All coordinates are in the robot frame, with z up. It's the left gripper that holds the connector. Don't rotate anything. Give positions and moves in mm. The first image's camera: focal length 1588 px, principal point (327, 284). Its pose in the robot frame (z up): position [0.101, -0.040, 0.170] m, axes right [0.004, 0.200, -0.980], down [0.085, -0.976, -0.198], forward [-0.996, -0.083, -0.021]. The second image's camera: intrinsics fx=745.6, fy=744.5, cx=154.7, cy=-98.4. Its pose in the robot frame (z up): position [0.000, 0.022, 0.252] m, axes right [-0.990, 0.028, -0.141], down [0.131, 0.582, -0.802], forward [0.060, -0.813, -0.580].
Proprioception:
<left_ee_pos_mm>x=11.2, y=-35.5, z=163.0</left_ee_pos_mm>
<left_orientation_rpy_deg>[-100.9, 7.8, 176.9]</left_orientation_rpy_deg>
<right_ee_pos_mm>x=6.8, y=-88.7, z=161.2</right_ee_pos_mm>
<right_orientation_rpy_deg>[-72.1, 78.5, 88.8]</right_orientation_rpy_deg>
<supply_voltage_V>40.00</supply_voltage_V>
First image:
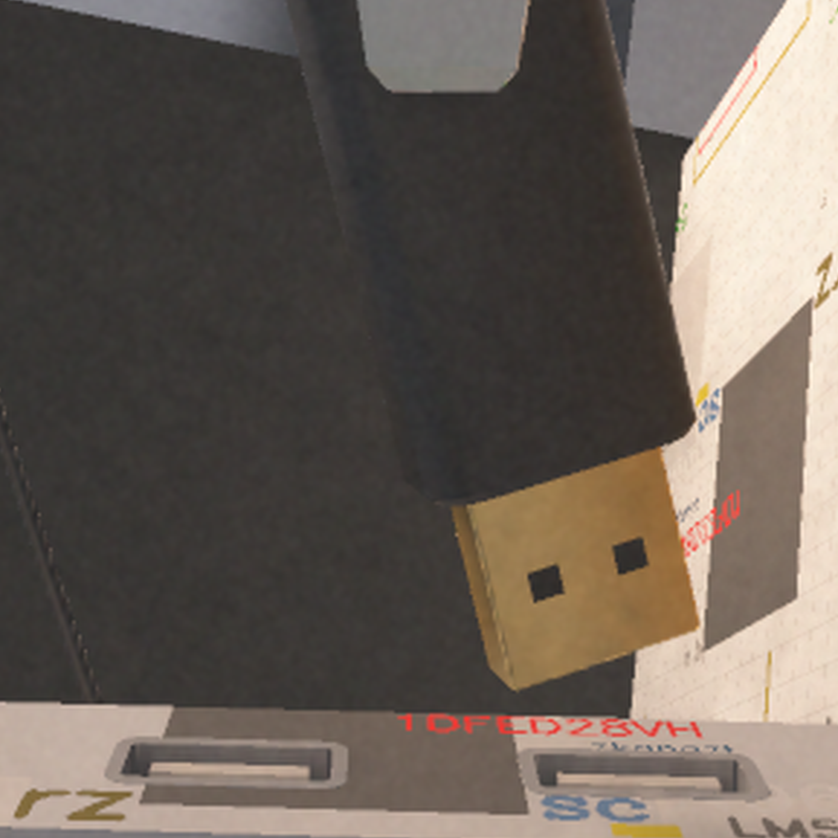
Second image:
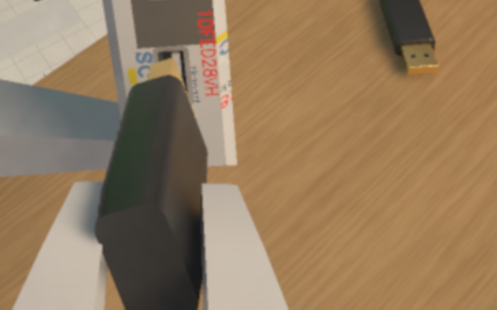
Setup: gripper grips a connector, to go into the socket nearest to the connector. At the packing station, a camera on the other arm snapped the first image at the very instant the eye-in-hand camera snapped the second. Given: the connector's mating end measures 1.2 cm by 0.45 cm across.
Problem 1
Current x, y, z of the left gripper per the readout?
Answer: x=11.2, y=-35.5, z=163.0
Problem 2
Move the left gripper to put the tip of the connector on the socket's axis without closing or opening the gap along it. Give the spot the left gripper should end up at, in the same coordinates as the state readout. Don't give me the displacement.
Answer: x=11.6, y=-35.0, z=160.2
